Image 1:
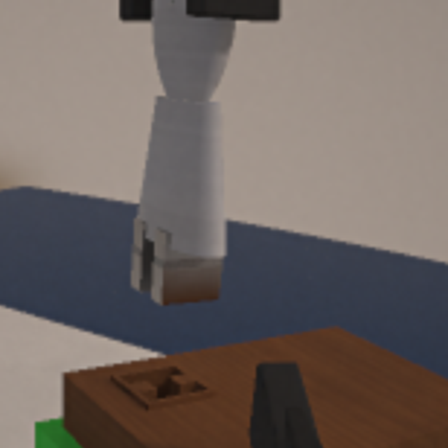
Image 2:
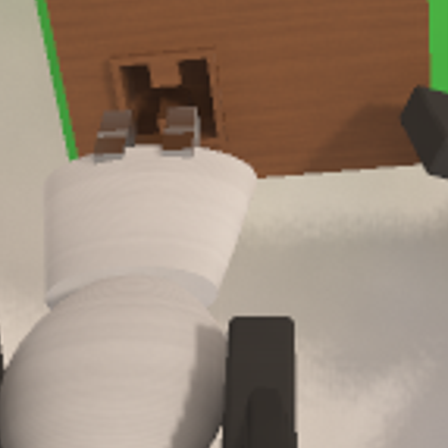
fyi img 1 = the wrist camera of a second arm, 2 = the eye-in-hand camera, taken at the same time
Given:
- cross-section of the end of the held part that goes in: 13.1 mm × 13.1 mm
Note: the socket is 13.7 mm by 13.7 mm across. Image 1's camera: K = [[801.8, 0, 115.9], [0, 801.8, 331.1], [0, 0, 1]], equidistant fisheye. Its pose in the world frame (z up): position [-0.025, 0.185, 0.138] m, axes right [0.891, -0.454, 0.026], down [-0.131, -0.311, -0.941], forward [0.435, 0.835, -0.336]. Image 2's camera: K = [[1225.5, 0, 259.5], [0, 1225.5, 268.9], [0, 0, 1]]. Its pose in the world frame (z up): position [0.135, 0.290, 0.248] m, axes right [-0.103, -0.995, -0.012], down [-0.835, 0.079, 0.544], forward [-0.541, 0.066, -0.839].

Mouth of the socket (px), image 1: (163, 382)
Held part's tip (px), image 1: (174, 293)
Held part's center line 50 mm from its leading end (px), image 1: (191, 40)
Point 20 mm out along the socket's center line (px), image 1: (167, 290)
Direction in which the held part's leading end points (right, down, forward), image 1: [-0.05, 0.94, 0.34]
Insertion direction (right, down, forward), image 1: [-0.03, 0.94, 0.34]
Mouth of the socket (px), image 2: (169, 102)
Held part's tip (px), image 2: (155, 149)
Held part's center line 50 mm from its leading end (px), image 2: (121, 353)
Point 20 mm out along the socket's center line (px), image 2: (158, 162)
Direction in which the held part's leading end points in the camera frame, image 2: [0.00, -0.53, 0.85]
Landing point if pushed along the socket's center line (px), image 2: (166, 92)
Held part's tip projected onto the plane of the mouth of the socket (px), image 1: (169, 380)

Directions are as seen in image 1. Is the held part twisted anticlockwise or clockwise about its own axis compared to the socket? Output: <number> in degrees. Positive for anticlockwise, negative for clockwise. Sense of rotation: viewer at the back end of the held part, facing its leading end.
-2

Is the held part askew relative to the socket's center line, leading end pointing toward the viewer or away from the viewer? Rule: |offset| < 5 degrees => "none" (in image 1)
none

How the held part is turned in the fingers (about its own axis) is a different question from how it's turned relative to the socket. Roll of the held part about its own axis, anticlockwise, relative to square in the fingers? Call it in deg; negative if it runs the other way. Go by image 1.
3

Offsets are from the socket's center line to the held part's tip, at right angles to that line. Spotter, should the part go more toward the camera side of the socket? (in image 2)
No
